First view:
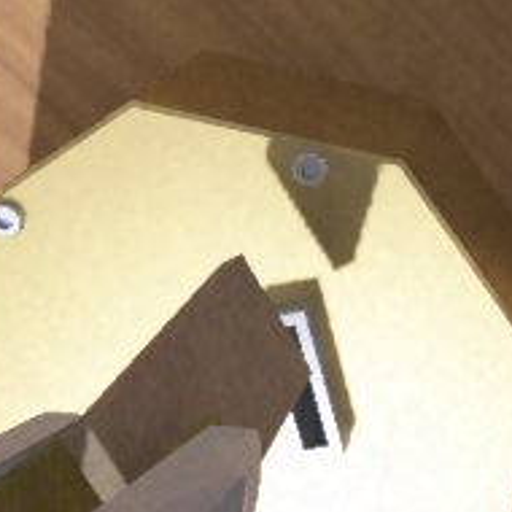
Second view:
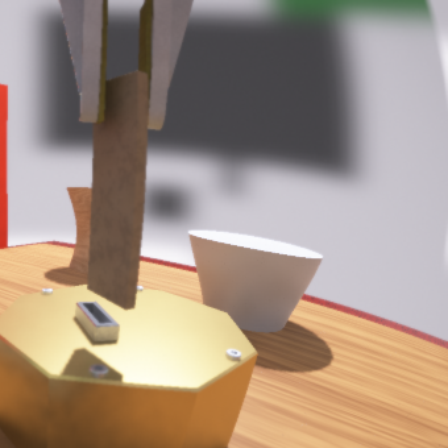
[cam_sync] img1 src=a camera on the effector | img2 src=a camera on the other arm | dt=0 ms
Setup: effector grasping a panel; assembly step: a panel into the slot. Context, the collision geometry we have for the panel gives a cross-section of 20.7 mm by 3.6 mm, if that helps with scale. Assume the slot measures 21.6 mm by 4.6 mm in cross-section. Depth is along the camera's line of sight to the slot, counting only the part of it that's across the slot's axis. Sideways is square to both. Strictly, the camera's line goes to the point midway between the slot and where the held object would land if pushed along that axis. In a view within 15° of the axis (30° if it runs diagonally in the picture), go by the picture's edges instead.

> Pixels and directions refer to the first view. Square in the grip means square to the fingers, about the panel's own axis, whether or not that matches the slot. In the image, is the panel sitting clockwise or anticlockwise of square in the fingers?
anticlockwise

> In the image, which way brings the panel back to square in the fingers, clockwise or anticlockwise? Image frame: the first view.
clockwise

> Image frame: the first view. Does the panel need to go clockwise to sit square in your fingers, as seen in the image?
Yes

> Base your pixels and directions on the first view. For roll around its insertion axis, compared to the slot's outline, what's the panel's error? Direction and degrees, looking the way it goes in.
Counterclockwise 15.8°

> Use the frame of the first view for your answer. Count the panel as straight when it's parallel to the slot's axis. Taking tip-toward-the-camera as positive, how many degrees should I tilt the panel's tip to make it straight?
1.9 degrees

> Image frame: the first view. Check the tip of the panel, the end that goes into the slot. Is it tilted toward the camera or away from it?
Away from it

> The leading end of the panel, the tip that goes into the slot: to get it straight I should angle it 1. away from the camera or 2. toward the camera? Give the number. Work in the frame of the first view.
2

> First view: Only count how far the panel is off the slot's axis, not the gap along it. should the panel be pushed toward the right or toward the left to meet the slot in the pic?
toward the right

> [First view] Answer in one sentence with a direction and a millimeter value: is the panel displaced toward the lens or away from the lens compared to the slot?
It is displaced 13.1 mm toward the lens.
